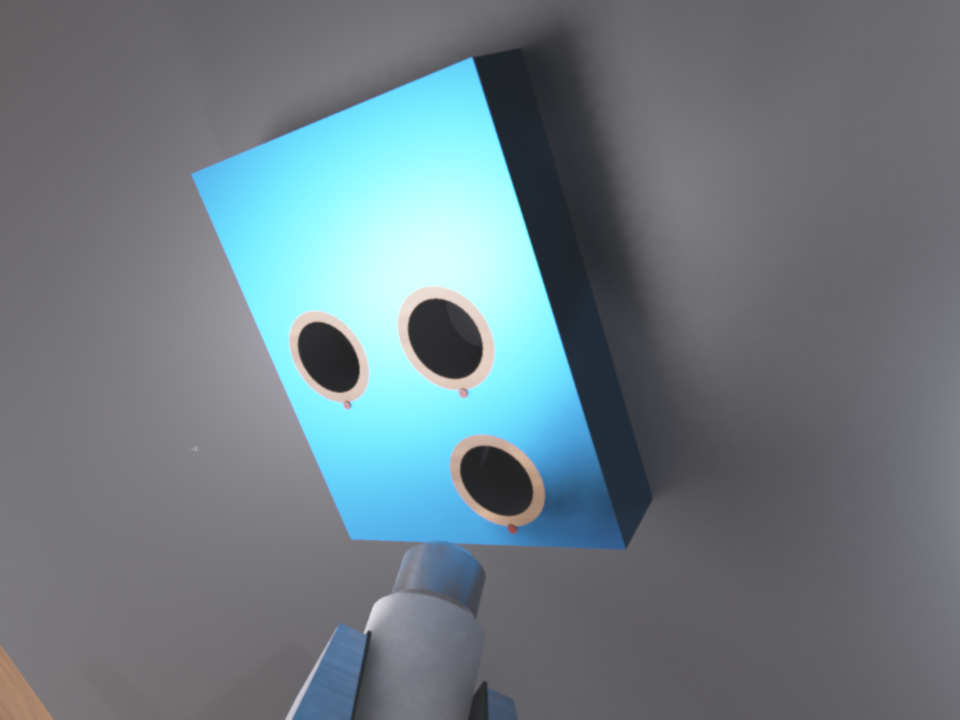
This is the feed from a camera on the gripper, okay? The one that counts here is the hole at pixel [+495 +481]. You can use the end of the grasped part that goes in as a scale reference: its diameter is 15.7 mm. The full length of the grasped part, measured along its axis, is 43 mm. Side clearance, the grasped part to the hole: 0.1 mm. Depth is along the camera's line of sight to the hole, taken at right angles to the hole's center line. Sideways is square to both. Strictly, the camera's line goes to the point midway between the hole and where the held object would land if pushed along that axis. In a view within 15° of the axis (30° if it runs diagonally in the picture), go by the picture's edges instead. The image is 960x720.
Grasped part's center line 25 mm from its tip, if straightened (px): [367, 654]
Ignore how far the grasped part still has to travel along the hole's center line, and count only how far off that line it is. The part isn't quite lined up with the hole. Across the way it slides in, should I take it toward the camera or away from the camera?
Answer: toward
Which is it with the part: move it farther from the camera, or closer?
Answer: Move it closer to the camera, 11 mm.
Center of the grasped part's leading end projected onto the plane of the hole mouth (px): [480, 519]
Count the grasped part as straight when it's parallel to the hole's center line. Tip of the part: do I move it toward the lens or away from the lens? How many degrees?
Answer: Away from the lens, 3.4°
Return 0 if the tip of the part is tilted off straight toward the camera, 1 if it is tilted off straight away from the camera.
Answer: 0
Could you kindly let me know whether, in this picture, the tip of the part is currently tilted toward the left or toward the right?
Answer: The tip is tilted toward the left.
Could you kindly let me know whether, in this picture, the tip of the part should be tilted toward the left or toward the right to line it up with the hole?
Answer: The tip should be tilted toward the right.
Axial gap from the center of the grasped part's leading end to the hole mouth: 13 mm
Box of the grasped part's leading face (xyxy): [419, 540, 475, 575]
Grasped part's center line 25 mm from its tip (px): [410, 688]
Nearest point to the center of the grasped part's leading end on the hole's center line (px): [462, 520]
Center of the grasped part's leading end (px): [447, 558]
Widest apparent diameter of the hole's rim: 83 px
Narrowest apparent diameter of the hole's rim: 59 px
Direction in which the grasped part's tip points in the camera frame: [0.20, -0.65, 0.74]
